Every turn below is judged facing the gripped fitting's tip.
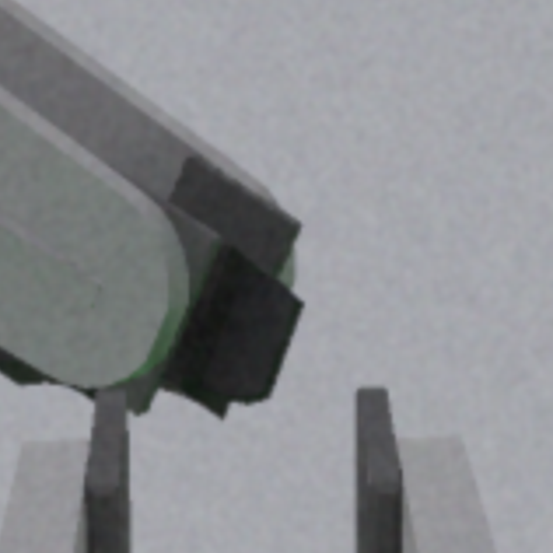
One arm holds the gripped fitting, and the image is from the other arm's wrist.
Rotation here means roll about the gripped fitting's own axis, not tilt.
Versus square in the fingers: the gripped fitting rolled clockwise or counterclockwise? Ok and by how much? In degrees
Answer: Clockwise, 27 degrees
